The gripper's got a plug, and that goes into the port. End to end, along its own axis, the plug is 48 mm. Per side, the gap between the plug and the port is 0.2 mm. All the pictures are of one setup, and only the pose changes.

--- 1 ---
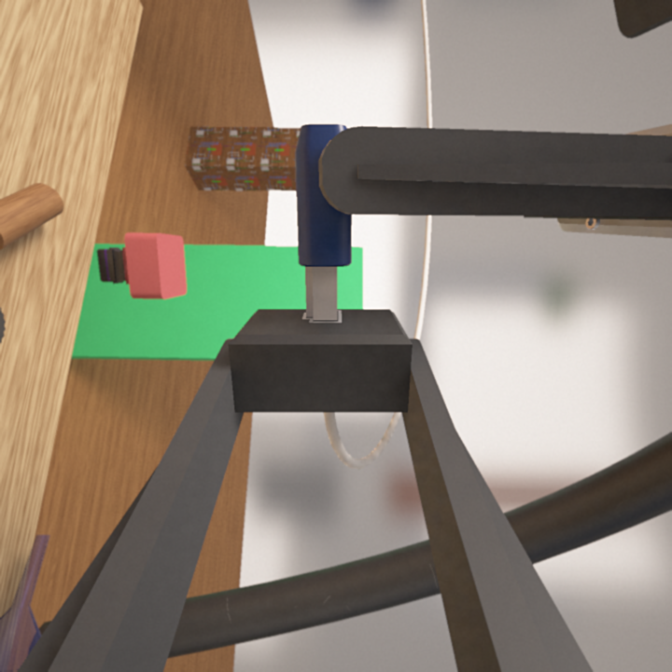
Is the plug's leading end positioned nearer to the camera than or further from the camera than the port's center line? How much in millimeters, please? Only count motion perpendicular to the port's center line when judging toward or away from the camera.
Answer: 0 mm
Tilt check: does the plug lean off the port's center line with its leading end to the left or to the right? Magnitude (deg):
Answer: 0.0°
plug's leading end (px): [325, 315]
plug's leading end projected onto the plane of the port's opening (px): [325, 316]

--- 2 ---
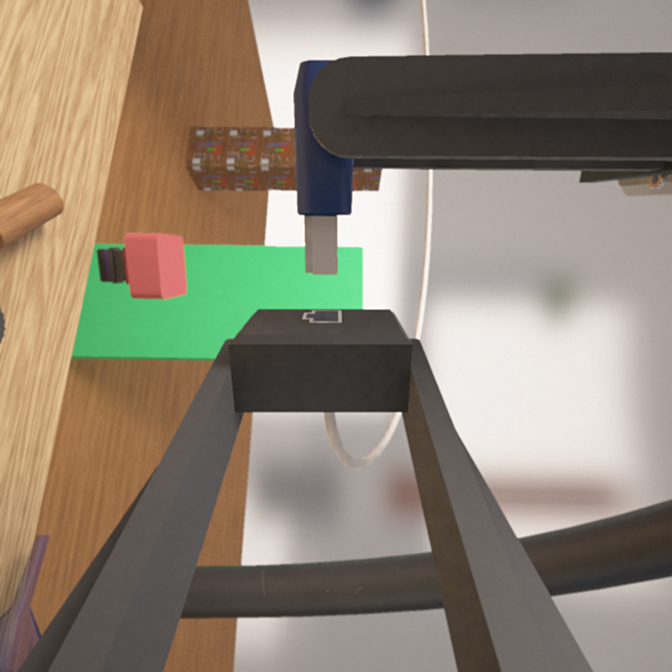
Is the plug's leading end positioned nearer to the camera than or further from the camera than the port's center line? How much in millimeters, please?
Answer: 0 mm
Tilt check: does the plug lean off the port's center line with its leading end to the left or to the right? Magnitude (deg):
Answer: 0.0°
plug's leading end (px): [325, 272]
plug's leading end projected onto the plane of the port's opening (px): [326, 316]

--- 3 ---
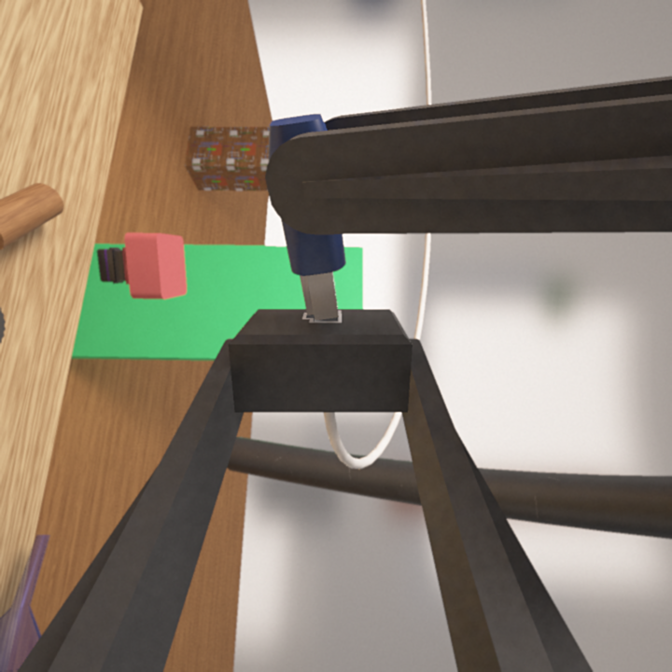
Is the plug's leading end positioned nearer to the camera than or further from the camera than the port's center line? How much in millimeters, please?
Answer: 0 mm
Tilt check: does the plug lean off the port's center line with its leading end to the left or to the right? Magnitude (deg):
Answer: right, 7.4°
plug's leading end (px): [326, 308]
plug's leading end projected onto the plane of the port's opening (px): [326, 316]

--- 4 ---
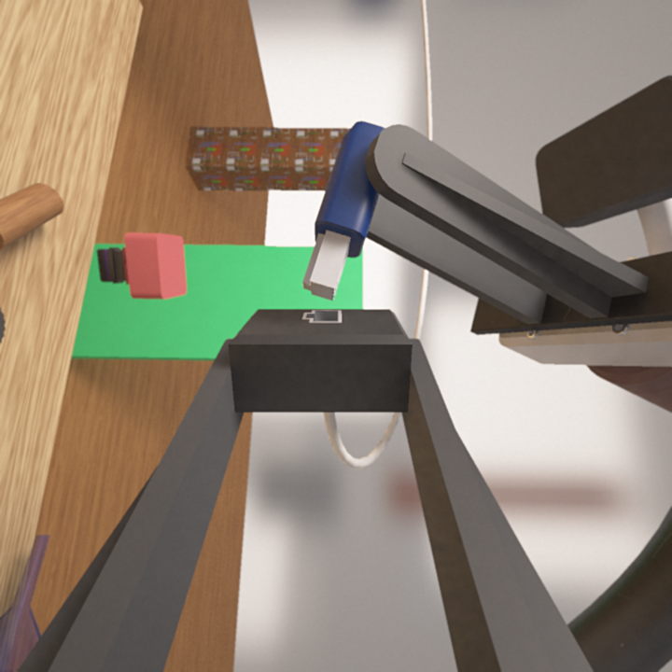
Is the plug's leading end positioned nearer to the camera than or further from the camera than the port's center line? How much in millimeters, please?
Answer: nearer, 5 mm
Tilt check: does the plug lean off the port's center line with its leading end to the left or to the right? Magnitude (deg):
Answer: left, 17.7°
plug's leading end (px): [321, 292]
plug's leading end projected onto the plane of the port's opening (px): [322, 320]
